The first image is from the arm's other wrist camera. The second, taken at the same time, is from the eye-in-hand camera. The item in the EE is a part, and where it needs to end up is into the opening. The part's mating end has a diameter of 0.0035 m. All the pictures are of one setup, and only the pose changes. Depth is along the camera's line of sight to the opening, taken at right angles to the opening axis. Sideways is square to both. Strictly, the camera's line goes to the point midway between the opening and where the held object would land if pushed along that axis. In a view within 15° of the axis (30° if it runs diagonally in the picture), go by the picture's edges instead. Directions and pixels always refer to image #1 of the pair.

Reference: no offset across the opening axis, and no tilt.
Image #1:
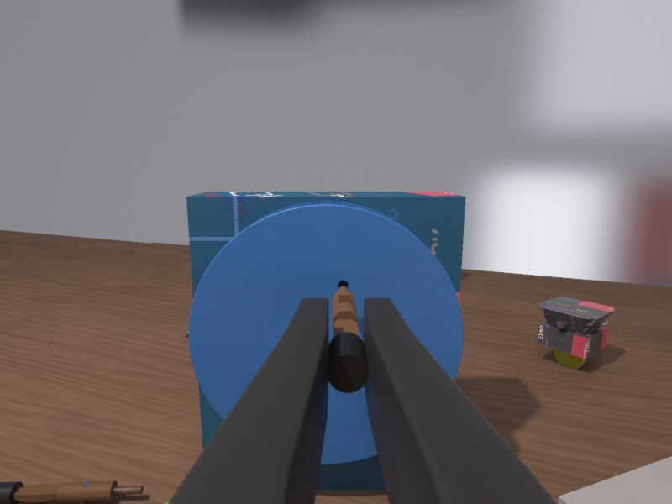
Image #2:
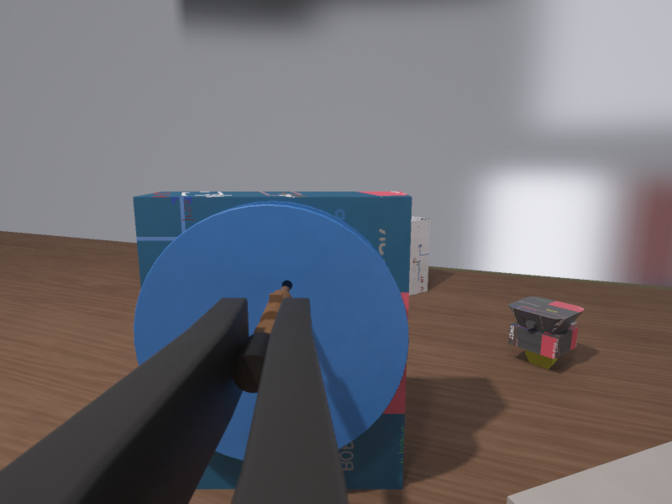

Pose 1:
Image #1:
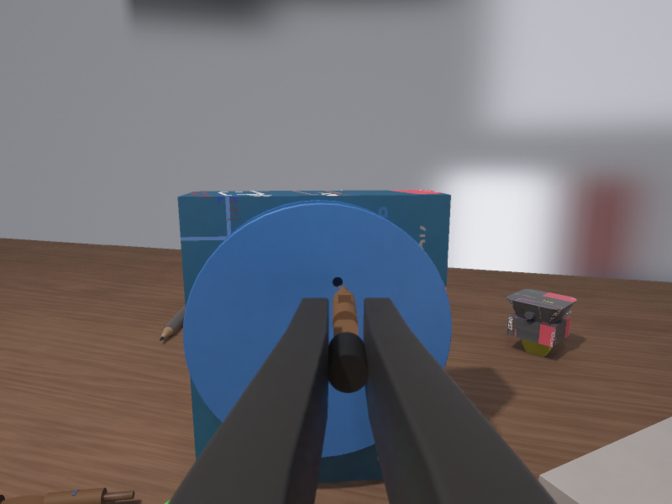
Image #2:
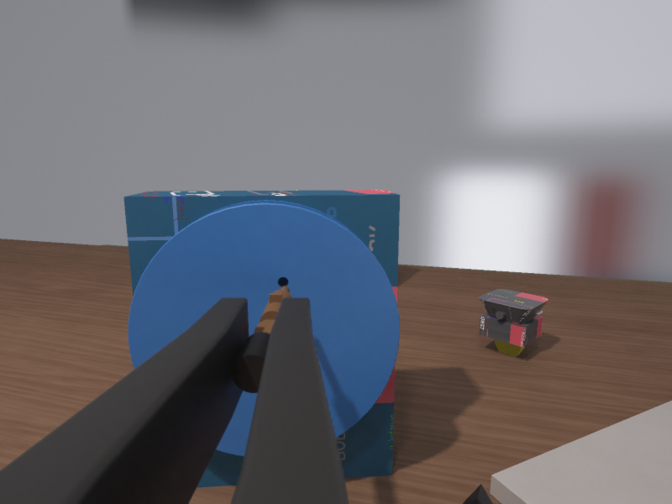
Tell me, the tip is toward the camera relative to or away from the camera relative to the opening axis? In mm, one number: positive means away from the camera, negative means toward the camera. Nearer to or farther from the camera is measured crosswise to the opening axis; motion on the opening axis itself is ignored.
0.4

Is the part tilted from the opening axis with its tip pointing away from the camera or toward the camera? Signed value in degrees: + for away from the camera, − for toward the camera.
2
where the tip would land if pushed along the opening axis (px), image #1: [340, 282]
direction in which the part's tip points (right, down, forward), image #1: [0.00, -0.20, 0.98]

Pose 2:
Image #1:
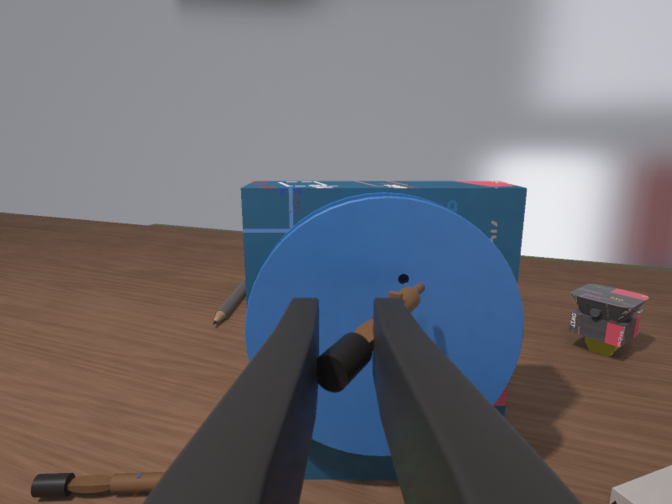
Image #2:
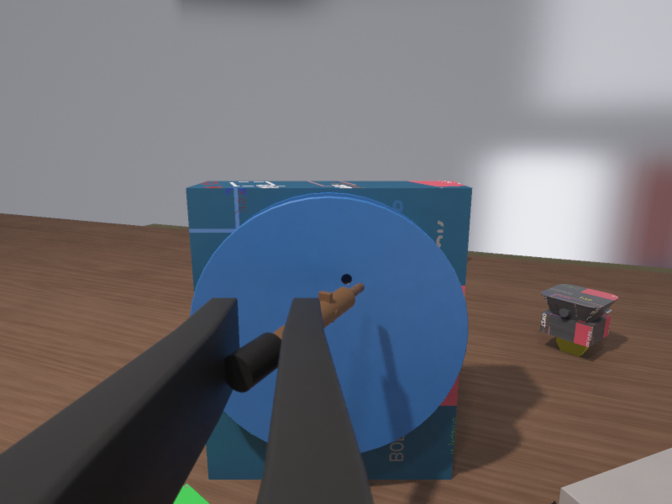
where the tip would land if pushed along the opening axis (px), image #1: [416, 279]
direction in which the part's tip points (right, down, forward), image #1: [0.47, -0.23, 0.85]

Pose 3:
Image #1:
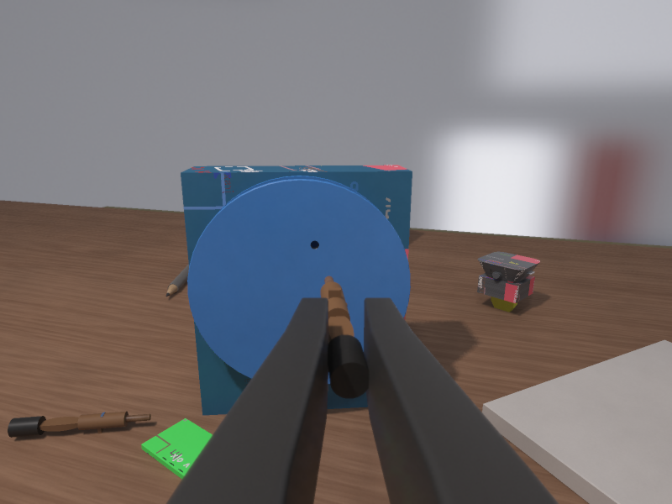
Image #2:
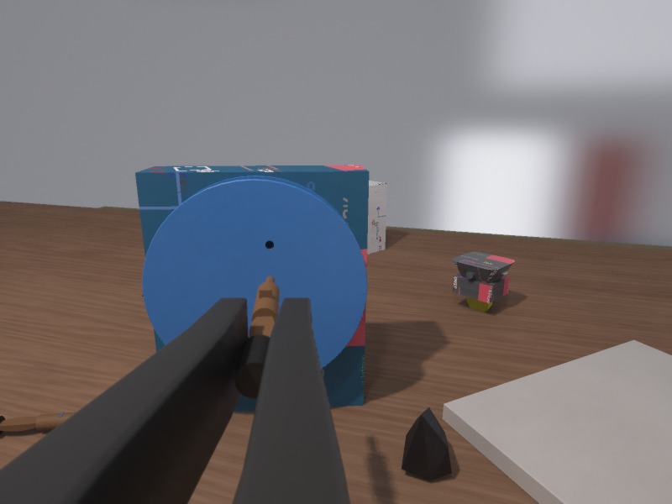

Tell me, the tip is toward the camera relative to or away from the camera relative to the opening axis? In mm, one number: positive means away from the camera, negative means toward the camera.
-0.1

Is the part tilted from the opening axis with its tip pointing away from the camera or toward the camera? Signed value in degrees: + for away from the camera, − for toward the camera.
0
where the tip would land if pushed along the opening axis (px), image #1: [321, 243]
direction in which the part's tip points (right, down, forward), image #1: [-0.09, -0.28, 0.96]

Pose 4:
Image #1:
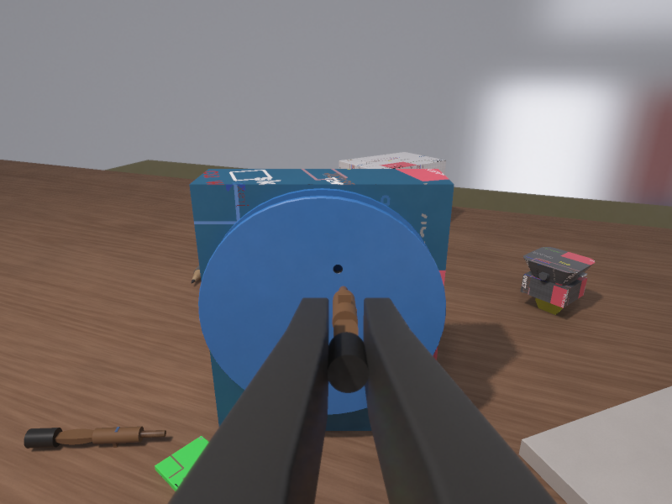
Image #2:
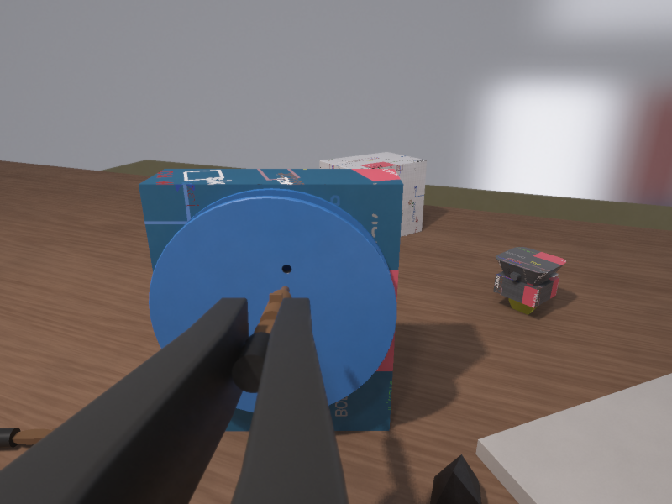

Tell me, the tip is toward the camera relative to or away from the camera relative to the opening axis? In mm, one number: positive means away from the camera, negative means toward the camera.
-2.2

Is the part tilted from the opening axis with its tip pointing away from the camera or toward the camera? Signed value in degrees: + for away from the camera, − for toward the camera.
11
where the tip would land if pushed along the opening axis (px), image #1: [342, 264]
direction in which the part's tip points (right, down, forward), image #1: [0.00, -0.20, 0.98]

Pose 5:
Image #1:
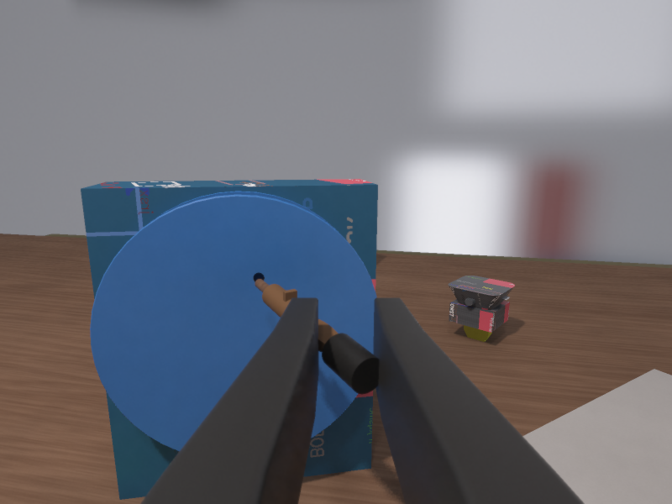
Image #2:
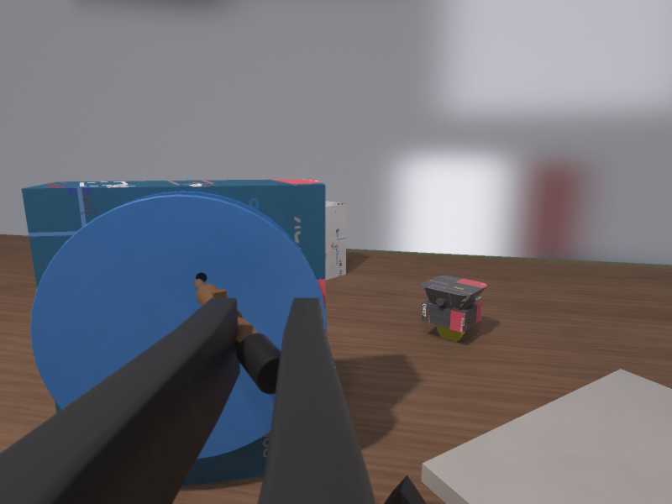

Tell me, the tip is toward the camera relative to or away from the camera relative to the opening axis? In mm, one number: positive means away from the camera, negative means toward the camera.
-1.1

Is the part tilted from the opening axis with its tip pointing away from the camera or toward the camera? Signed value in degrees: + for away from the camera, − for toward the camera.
-5
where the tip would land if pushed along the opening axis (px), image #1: [258, 275]
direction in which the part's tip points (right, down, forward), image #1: [-0.51, -0.27, 0.82]
